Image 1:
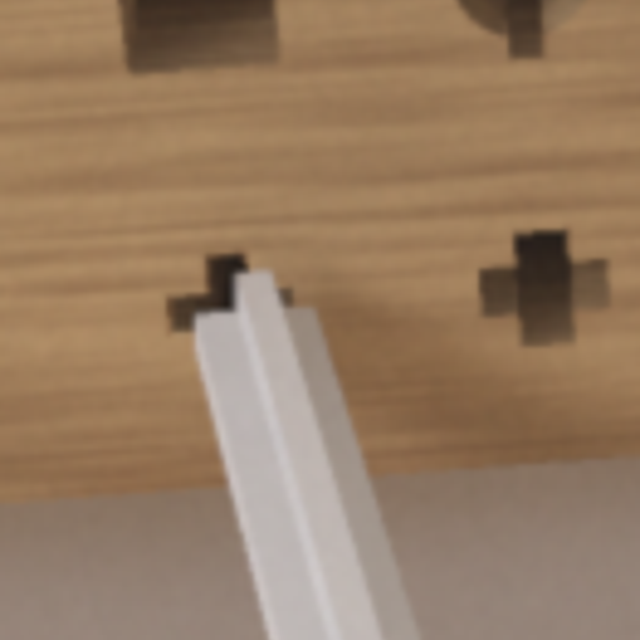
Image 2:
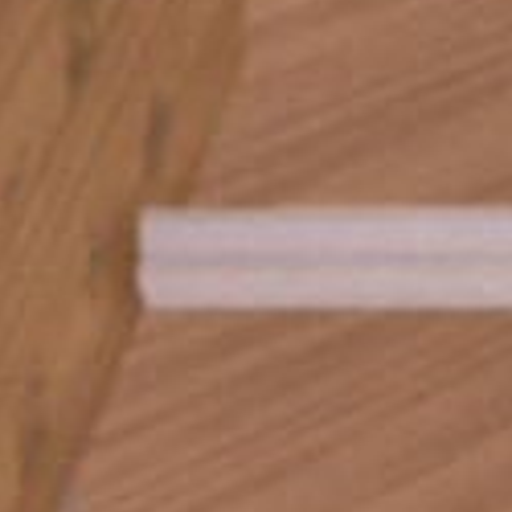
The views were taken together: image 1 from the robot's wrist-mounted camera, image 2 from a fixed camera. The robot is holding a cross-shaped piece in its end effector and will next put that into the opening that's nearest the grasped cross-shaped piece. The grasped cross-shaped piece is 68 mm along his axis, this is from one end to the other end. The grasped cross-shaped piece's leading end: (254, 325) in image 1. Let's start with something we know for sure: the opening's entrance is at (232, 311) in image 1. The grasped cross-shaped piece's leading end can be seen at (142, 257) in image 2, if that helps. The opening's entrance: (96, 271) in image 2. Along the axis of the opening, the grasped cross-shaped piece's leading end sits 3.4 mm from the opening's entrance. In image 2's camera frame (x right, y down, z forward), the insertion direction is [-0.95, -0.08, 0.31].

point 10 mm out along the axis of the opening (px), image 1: (227, 384)
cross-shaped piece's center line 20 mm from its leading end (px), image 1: (295, 467)
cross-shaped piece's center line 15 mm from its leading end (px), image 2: (331, 257)
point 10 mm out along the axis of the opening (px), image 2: (219, 283)
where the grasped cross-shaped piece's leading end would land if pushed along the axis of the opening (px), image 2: (100, 253)
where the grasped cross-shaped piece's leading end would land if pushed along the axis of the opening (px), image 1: (255, 301)
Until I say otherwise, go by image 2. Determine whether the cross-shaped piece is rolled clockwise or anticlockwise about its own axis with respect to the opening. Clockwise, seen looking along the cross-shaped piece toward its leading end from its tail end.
clockwise
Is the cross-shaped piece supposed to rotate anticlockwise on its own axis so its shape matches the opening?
yes
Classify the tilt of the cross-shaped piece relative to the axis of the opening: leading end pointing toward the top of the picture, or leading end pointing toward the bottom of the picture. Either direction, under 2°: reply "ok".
down
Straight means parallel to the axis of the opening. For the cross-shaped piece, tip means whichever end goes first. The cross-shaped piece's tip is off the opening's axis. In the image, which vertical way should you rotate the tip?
Up
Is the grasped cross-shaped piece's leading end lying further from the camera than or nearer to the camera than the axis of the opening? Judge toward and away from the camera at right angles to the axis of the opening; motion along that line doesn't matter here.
further
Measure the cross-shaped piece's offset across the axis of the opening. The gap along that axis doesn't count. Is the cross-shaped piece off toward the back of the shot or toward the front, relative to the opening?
Toward the back
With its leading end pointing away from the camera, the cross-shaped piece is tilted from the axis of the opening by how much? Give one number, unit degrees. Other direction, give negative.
-7
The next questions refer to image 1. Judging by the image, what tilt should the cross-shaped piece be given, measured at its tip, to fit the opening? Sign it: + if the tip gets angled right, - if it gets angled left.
9°
